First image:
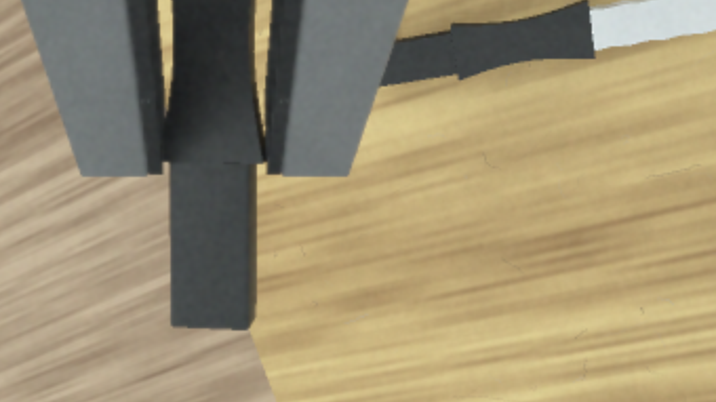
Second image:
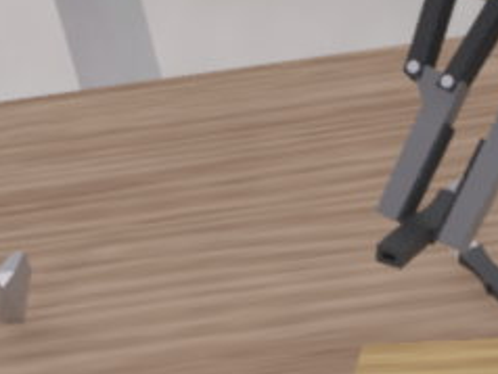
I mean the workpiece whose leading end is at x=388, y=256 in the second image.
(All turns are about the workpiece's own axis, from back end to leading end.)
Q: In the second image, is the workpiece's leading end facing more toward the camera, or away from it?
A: Toward
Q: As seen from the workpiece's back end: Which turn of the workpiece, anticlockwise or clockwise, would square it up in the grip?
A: Anticlockwise
